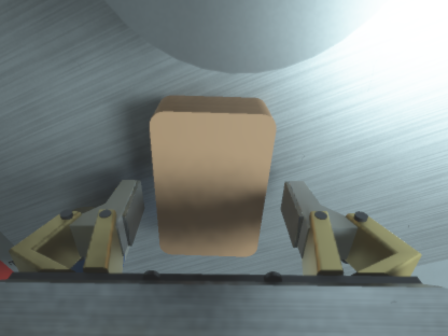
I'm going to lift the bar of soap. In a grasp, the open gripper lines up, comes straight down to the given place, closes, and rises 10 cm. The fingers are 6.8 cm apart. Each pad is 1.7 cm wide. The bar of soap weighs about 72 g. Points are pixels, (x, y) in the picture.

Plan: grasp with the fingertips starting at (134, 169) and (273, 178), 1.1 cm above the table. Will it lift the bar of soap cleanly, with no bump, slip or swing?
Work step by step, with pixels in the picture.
Way in: clear.
The fingers overlap it by 1.2 cm from their tips.
Width at the pads: 5.0 cm
Once gripped, the pads press on it head-on.
Weight: about 72 g
Center of mass: (210, 181), 0.4 cm horizontally from the middle of where it's gripped
The pads can hold that.
Answer: Yes.
